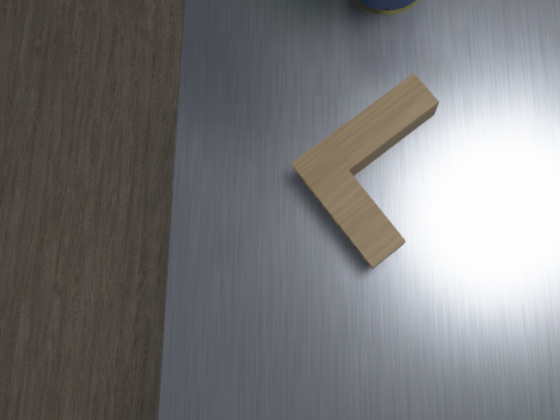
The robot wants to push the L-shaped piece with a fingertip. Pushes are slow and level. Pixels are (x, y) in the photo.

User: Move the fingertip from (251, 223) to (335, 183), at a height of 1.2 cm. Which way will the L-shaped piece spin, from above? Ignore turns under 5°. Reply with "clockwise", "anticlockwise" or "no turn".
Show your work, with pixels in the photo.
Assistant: In the photo, it goes mostly right.
The center of mass is at (364, 167).
The push's line passes through the center of mass.
Pushing right, through the center of mass, slides it with almost no turn.
Answer: no turn
